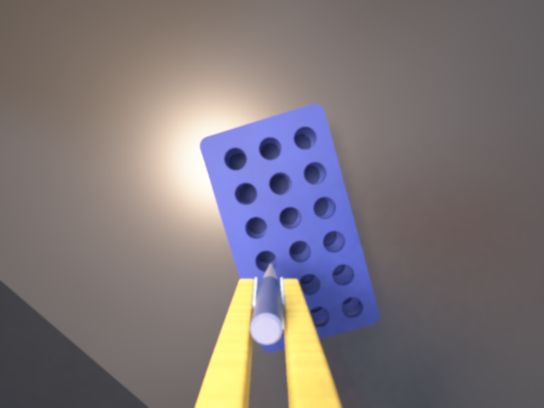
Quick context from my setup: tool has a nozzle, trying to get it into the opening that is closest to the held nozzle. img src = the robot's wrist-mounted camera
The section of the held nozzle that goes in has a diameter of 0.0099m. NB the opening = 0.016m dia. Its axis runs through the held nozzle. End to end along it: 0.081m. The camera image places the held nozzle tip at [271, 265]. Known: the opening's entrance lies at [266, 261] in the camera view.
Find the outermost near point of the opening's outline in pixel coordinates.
[266, 250]
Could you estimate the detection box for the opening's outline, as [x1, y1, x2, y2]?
[255, 250, 277, 272]
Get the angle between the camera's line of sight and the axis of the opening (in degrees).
16
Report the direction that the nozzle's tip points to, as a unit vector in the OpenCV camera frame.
[0.03, -0.04, 1.00]
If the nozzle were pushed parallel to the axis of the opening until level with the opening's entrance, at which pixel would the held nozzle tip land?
[270, 259]
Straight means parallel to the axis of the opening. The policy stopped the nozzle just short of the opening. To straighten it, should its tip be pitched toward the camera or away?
Its tip should be pitched toward the camera.
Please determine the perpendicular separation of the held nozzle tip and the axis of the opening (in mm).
3.8
